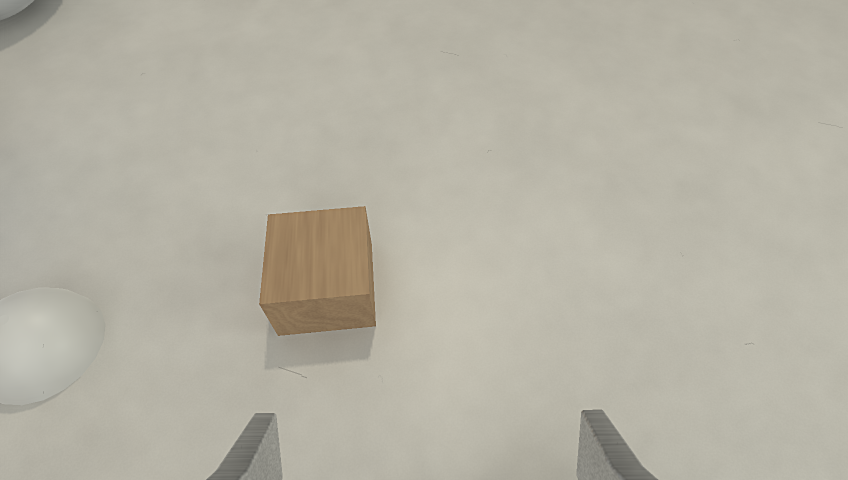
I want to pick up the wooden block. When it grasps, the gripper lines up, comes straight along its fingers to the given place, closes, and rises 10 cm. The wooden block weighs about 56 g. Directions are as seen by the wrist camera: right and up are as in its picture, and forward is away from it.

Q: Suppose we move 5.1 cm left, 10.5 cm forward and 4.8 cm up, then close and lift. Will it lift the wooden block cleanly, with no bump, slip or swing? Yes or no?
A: Yes

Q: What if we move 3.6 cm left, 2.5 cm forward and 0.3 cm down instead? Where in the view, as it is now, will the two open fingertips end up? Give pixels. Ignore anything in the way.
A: [199, 426] and [456, 423]

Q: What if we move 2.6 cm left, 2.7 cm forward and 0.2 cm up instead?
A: [229, 410] and [484, 407]

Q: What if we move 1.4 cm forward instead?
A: [291, 430] and [566, 428]

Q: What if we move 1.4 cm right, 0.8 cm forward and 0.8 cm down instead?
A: [329, 461] and [613, 458]

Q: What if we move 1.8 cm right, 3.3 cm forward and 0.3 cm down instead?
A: [353, 420] and [599, 417]
